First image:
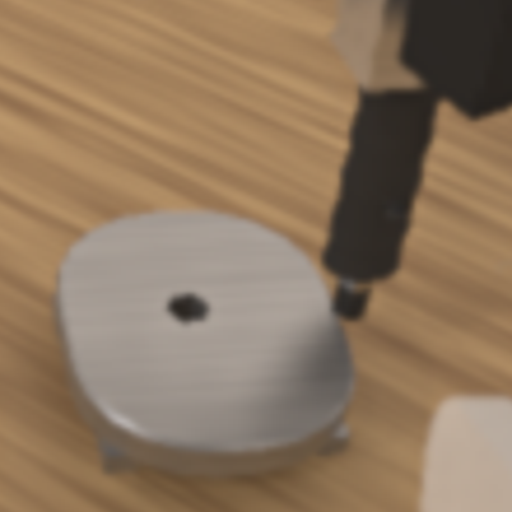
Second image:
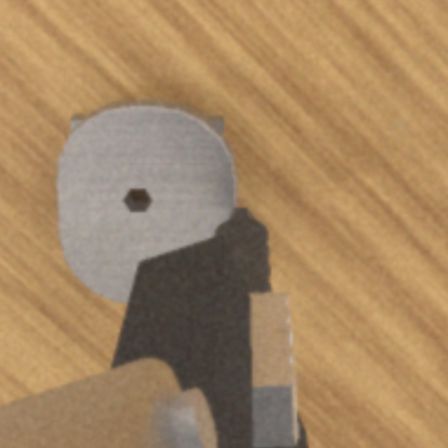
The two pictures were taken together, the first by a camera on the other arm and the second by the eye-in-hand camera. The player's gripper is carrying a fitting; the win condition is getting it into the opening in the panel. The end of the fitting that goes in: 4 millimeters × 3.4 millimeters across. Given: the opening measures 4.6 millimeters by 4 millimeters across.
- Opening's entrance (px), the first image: [188, 308]
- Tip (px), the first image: [348, 309]
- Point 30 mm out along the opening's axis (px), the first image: [230, 46]
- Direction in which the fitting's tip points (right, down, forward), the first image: [-0.01, 0.81, 0.59]
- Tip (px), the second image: [241, 217]
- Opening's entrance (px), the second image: [137, 200]
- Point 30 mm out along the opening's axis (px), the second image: [113, 307]
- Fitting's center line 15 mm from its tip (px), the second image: [241, 266]
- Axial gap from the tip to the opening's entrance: 0.6 mm
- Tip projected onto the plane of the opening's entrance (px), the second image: [241, 215]
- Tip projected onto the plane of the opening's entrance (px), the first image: [347, 313]
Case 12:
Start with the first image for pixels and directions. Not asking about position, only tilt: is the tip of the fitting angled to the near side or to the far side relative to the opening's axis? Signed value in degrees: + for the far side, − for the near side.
0
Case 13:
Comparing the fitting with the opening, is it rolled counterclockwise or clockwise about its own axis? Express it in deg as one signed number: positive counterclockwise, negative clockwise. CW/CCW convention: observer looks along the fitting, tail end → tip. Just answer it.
4
